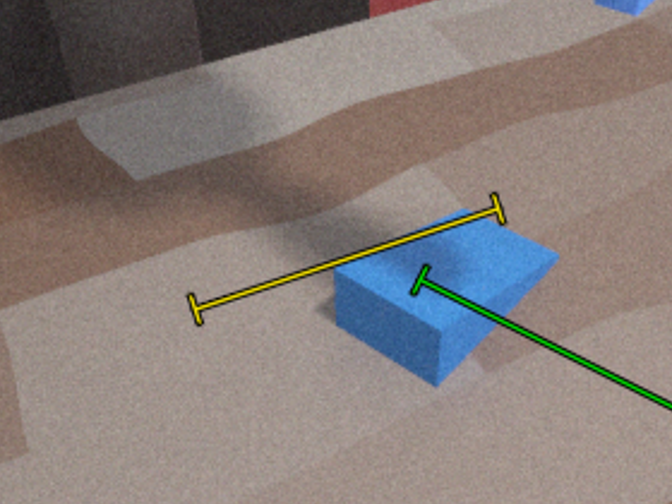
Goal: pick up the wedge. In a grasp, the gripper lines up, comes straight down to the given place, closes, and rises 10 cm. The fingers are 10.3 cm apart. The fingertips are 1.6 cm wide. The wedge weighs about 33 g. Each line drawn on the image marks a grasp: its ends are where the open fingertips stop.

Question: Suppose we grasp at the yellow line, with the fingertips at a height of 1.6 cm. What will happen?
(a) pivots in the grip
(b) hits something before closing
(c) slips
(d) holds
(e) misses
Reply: c
